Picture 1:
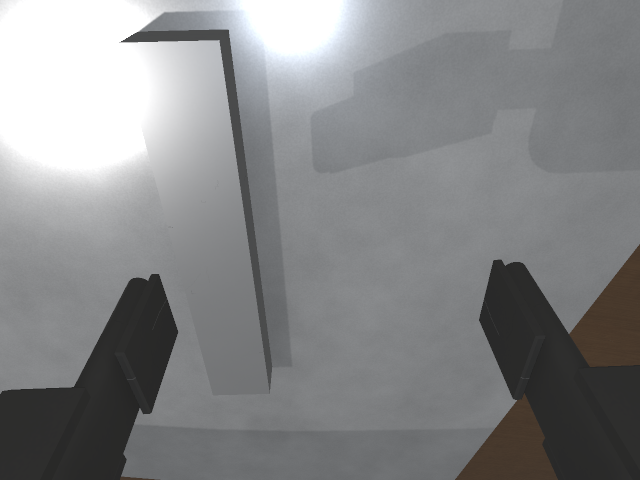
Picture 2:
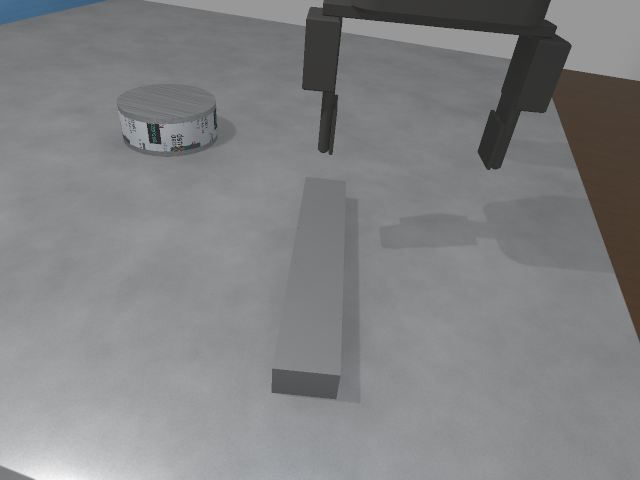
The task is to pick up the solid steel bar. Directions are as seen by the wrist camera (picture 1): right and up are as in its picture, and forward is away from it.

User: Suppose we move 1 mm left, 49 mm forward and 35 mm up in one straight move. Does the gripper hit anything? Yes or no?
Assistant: Yes

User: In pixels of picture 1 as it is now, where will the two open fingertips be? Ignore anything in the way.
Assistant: (210, 197) and (435, 187)

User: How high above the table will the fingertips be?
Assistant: 13 mm

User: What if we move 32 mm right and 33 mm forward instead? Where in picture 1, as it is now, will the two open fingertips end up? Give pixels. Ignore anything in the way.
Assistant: (289, 289) and (538, 278)

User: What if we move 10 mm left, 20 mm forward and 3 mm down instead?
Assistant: (162, 304) and (432, 293)

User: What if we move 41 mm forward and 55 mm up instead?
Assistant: (206, 144) and (444, 133)

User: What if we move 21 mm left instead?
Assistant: (95, 303) and (410, 290)
